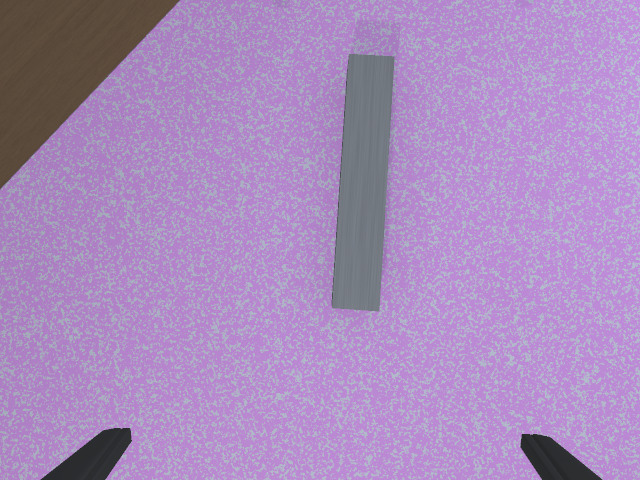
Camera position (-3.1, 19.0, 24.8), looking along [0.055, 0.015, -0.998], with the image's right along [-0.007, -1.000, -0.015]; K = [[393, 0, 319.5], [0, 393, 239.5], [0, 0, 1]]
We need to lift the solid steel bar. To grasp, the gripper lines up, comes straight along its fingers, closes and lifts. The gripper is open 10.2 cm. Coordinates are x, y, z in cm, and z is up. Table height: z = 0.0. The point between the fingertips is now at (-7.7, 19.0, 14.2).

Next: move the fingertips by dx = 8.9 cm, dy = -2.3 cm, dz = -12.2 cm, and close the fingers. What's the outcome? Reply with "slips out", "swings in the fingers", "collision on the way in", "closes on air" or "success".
success
